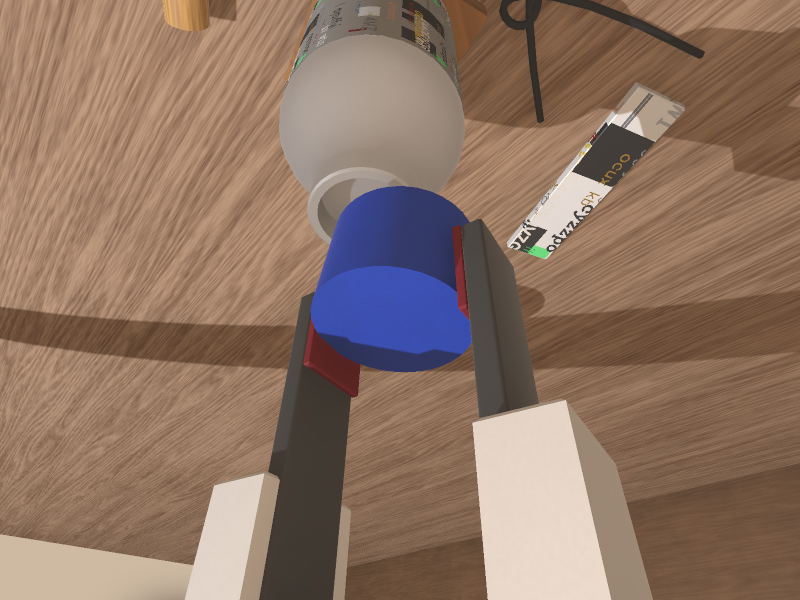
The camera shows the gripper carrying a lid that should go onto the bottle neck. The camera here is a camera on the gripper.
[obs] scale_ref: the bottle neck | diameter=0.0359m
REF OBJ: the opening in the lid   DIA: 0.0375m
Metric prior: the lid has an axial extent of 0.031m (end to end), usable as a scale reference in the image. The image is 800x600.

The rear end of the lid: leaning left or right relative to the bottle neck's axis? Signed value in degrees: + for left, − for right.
6
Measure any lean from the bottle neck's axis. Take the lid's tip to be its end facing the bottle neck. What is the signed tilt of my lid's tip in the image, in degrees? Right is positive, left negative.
6°
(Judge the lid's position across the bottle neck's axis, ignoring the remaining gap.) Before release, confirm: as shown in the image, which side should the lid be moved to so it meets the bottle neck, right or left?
Left
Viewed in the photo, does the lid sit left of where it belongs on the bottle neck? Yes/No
No
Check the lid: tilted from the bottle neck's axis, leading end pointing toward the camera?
No
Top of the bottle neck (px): (364, 217)
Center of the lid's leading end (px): (404, 245)
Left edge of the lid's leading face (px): (335, 236)
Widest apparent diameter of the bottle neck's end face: 111 px
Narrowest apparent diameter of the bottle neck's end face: 84 px
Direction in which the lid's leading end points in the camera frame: [0.12, -0.74, 0.67]
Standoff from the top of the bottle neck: 12 mm
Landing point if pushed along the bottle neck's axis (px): (405, 219)
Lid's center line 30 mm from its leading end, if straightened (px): (403, 326)
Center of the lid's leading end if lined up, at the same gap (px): (362, 243)
